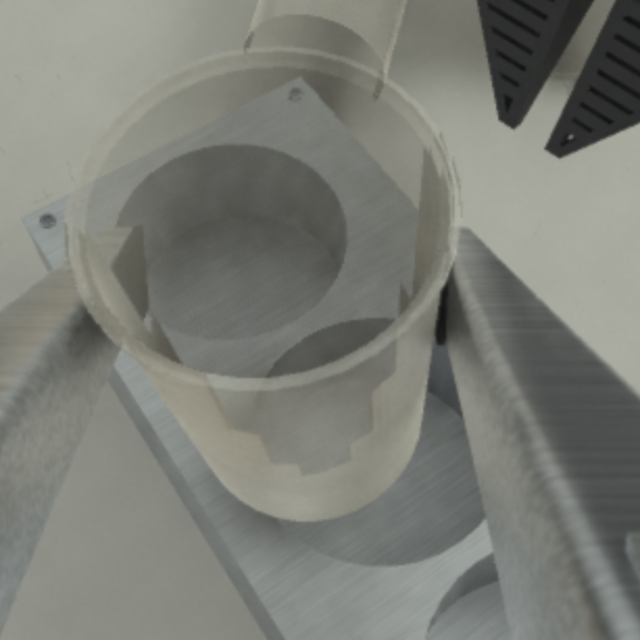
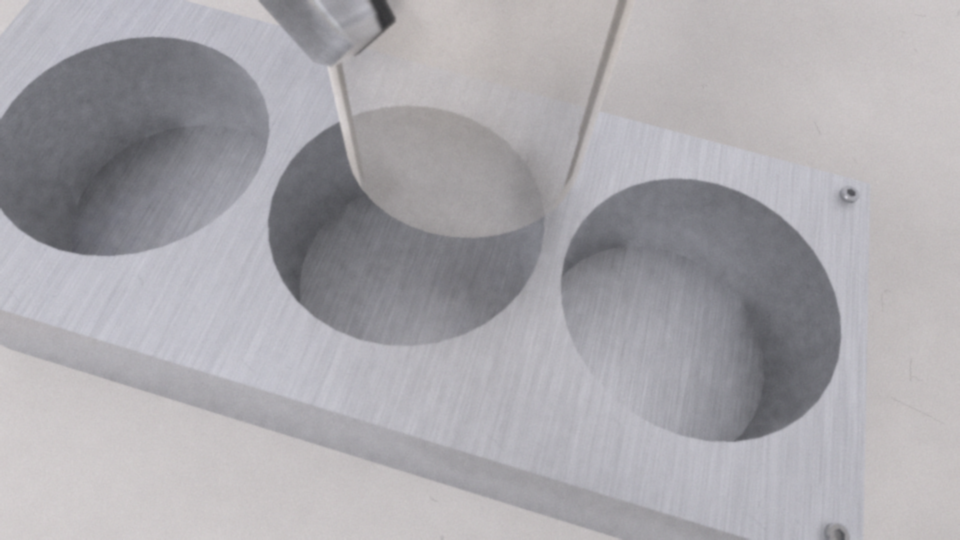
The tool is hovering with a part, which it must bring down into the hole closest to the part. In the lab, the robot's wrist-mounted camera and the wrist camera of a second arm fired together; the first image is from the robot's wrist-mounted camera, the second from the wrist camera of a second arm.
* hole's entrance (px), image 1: (378, 433)
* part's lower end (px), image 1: (309, 408)
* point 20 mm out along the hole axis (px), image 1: (382, 400)
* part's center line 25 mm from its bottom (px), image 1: (300, 369)
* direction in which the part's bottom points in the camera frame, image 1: [0.05, 0.45, 0.89]
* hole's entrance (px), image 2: (408, 214)
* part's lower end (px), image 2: (466, 139)
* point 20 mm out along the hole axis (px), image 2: (404, 166)
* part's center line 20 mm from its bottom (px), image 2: (469, 68)
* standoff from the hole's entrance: 15.7 mm
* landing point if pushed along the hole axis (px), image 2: (463, 178)
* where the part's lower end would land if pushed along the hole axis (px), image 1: (310, 433)
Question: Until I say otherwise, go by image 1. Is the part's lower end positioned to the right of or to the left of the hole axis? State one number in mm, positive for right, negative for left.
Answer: -16.5
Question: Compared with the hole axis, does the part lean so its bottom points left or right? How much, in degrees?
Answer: 3 deg right
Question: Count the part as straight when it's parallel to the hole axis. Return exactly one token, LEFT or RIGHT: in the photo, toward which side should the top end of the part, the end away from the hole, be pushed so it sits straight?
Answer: RIGHT
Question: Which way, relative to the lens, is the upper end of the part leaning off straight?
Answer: Toward the lens
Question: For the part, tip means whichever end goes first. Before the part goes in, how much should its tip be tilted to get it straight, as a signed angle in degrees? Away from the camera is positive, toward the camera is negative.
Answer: -4°
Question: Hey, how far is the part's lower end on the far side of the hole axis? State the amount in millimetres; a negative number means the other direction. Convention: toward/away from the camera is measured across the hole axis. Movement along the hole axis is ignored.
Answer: -0.4
